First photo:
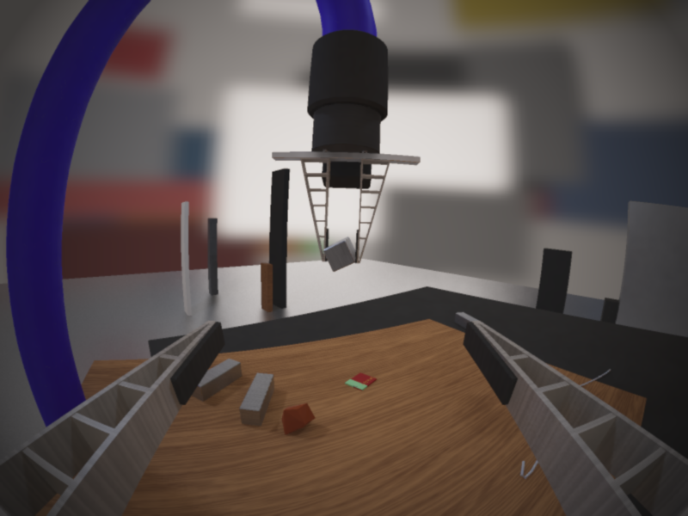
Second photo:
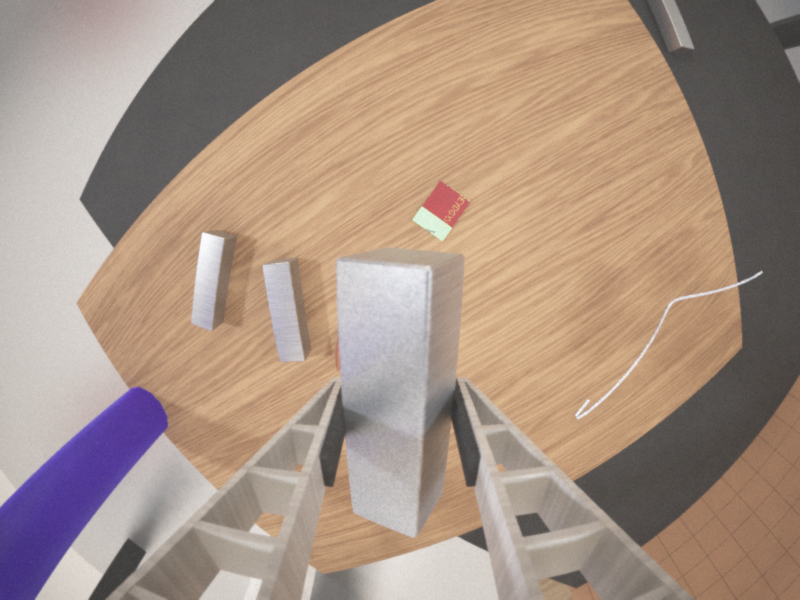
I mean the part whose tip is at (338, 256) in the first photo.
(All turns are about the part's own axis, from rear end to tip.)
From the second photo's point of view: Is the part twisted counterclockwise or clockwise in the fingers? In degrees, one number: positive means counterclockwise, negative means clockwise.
-27.0
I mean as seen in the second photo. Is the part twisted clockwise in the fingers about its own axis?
yes
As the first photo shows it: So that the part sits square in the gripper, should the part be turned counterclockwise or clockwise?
clockwise
